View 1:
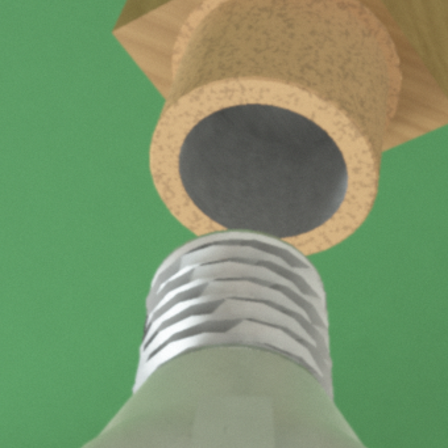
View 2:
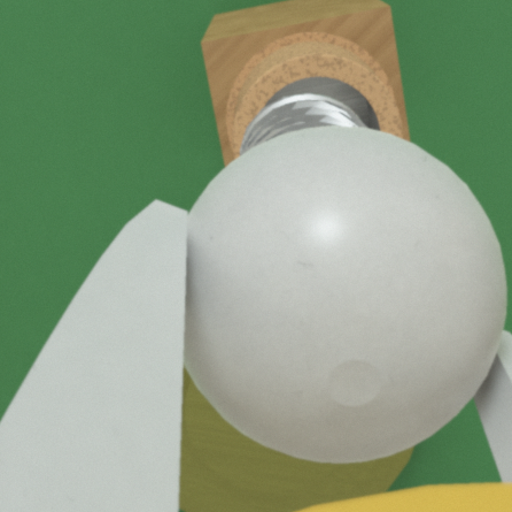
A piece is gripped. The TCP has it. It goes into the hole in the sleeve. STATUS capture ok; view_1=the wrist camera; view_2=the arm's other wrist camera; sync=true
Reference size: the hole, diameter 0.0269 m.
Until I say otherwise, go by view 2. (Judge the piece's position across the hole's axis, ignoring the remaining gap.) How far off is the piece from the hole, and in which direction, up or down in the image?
2 mm up
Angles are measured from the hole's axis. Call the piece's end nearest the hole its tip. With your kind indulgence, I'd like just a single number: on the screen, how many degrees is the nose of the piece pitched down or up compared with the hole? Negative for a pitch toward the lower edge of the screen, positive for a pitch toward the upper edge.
+9°
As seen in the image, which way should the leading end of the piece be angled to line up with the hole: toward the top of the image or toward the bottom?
bottom
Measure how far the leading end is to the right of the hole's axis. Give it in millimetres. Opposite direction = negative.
-4
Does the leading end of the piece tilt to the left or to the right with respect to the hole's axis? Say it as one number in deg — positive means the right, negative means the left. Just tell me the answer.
-2
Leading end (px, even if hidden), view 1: [237, 297]
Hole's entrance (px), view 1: [262, 173]
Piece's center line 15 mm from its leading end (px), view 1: [234, 368]
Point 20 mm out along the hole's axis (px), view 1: [242, 258]
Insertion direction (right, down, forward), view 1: [0.14, -0.57, 0.81]
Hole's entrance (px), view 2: [317, 140]
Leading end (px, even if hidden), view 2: [305, 155]
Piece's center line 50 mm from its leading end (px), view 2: [331, 275]
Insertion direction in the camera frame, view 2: [0.04, -0.27, 0.96]
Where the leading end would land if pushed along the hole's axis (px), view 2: [300, 132]
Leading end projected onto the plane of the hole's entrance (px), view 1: [262, 192]
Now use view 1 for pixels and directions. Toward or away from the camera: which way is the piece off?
Away from the camera
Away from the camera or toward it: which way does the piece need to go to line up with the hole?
toward
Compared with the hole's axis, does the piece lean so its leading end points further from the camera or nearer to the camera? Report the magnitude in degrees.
Further, 7°
